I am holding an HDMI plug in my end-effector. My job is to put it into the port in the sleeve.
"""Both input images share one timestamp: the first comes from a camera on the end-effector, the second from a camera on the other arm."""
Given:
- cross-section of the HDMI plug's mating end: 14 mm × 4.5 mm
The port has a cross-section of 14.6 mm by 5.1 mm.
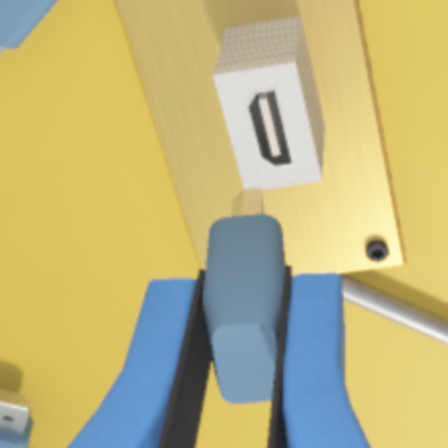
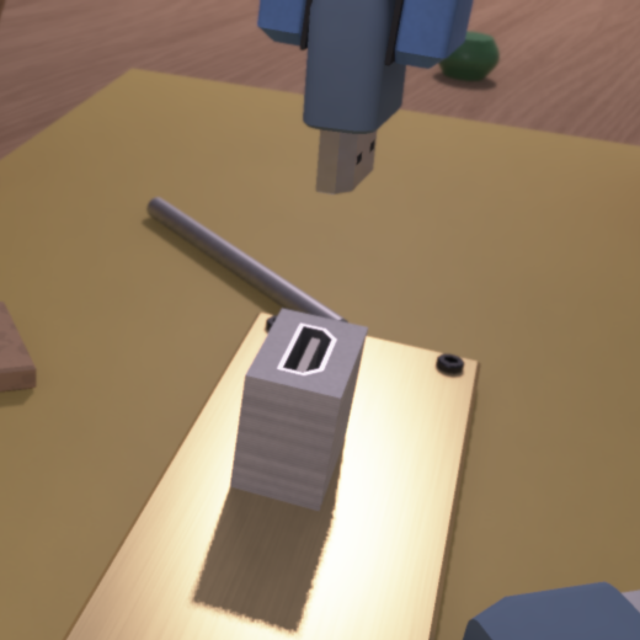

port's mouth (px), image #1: (269, 130)
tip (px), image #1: (251, 227)
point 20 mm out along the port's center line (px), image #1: (259, 193)
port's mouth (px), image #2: (309, 350)
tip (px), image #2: (347, 179)
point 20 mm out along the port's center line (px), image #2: (330, 228)
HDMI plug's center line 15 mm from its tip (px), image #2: (356, 72)
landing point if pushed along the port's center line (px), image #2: (317, 347)
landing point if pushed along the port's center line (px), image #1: (265, 137)
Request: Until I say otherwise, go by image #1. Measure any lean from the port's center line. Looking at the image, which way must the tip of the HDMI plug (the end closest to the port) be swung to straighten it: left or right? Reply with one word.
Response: right
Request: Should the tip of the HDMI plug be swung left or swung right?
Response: It should be swung right.
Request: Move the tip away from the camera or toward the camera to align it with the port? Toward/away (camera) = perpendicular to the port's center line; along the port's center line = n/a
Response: toward
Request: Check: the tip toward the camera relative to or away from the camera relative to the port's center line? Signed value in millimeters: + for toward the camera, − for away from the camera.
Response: -2
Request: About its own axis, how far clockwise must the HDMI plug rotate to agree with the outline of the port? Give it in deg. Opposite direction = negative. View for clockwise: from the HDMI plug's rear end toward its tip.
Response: -7
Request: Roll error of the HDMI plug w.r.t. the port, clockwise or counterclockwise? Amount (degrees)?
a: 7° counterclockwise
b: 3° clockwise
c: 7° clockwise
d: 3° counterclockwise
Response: c
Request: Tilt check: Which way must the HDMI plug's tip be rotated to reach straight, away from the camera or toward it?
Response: The tip must be rotated 2° toward the camera.
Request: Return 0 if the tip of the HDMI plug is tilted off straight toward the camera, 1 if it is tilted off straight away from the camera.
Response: 1
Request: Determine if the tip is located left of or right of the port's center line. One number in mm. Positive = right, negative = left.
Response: 0
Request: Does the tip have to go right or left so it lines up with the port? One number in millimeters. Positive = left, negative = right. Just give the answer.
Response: 0
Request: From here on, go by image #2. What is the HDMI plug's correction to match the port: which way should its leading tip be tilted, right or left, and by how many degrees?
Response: Left, 4 degrees
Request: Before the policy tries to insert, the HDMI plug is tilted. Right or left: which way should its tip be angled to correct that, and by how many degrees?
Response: Left, 4 degrees
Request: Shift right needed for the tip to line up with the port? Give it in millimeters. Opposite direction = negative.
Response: -1
